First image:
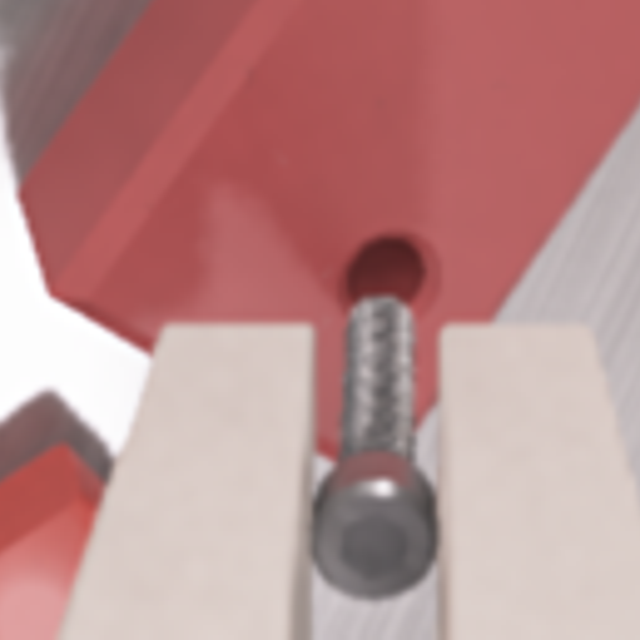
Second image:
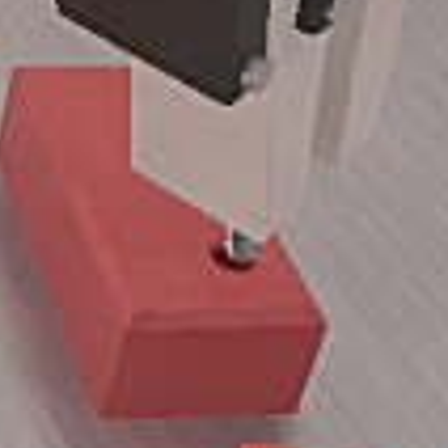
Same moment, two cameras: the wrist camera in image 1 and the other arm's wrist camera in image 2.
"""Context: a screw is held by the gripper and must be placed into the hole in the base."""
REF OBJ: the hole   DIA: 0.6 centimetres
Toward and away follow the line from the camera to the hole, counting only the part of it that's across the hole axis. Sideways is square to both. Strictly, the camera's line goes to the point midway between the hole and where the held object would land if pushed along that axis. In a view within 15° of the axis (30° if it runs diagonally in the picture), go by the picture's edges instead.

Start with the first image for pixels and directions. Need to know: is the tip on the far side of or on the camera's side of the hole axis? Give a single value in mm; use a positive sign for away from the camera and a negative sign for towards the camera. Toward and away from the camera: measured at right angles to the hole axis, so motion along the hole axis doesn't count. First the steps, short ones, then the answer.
The first image: tip at (380, 327), hole at (390, 283)
The second image: tip at (243, 248), hole at (234, 255)
Let g be the gap along the axis, d the offset away from the first image's camera, and s the offset to the right in the first image
s ≈ -2.2 mm
In the first image it looks 2.1 mm out along the axis: 0.51 g + 0.86 d + 0.01 s = 2.1
In the second image it looks 1.2 mm out along the axis: 0.81 g + 0.06 d + 0.59 s = 1.2
Solving: g = 3.0 mm, d = 0.7 mm
=> 0.7

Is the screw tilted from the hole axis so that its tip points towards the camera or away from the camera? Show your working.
Tip at (380, 327)
20 mm back along its center line: (376, 484)
If it were straight, that would be at (467, 475)
The difference has a component of 38.5 px towards the camera
At about 13.91 px/mm, that's 38.5 / 13.91 = 2.8 mm
Its tail end leans asin(2.8 / 20) = 8° that way, so its tip points away from the camera
=> Away

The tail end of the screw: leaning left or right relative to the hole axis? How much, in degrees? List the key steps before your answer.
Tip at (380, 327)
20 mm back along its center line: (376, 484)
If it were straight, that would be at (467, 475)
The difference has a component of 83.4 px left
At about 16.44 px/mm, that's 83.4 / 16.44 = 5.1 mm
Its tail end leans asin(5.1 / 20) = 15° that way, so its tip points right
=> Left, 15 degrees
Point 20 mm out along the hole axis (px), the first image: (476, 422)
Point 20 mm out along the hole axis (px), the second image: (269, 146)
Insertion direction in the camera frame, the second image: [-0.08, 0.78, 0.62]
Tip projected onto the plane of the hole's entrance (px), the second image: (238, 265)
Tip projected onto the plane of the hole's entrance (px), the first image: (369, 307)
